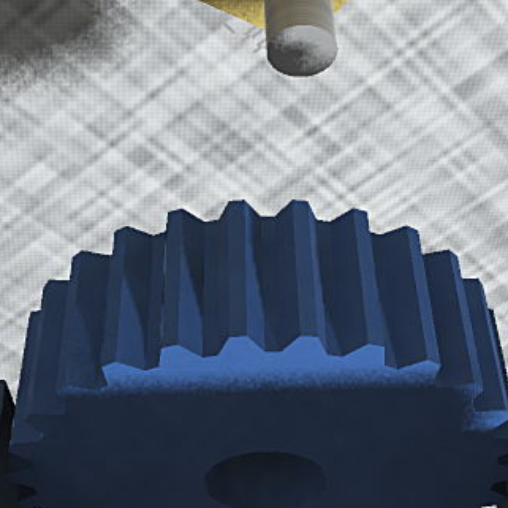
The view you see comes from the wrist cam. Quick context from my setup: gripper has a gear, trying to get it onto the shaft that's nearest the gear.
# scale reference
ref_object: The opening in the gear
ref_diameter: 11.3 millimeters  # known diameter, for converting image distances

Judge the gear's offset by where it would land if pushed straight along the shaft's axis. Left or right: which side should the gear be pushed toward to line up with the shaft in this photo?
right
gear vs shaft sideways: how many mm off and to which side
6.2 mm, left
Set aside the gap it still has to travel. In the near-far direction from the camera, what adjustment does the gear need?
Move it nearer the camera.
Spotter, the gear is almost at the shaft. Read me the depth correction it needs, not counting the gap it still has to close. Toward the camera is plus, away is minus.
+5.2 mm
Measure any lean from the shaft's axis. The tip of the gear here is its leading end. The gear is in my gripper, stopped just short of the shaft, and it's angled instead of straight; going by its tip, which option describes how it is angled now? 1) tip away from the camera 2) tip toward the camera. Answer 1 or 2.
1
